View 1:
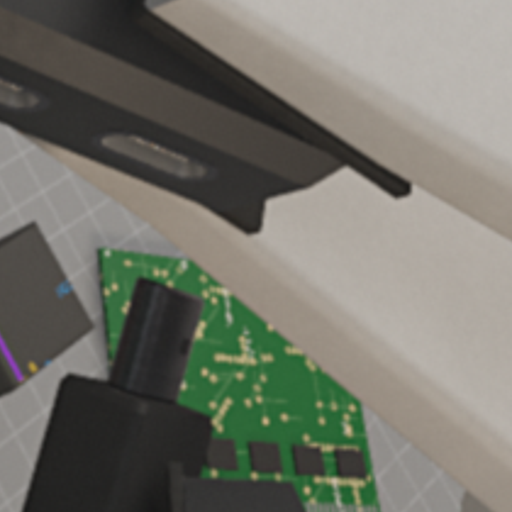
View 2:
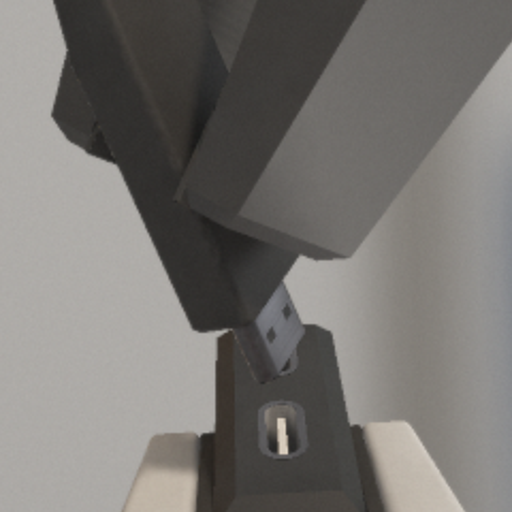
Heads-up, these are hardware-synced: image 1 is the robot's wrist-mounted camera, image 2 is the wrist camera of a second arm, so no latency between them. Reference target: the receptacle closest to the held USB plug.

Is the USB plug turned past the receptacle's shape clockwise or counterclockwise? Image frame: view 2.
clockwise
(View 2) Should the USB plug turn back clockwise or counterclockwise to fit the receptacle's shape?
counterclockwise
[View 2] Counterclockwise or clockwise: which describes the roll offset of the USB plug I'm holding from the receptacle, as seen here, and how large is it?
Clockwise, 28°.
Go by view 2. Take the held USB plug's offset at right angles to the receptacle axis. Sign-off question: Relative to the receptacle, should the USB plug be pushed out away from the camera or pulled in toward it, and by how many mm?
Out away from the camera, 2.1 mm
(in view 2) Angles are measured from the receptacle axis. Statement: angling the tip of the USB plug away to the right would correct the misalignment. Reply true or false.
false
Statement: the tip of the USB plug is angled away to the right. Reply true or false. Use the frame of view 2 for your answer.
true
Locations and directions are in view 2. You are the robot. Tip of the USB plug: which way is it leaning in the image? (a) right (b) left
a
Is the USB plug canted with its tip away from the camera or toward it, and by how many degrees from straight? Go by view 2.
Tip away from the camera, 2°
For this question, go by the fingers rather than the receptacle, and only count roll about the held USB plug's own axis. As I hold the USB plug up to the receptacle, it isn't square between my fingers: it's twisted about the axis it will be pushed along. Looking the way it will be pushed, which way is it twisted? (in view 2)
Counterclockwise
